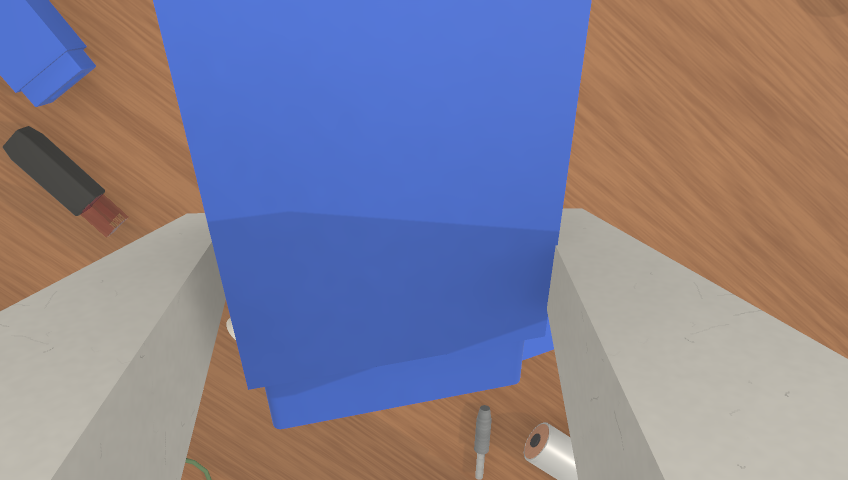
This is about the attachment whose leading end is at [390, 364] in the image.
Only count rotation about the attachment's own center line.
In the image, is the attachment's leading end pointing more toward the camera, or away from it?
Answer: away
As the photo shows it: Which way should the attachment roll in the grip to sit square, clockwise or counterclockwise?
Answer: clockwise
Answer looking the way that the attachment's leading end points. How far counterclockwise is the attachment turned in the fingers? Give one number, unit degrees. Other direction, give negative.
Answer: 12
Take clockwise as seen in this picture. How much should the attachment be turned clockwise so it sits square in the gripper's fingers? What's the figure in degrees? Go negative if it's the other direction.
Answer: 12
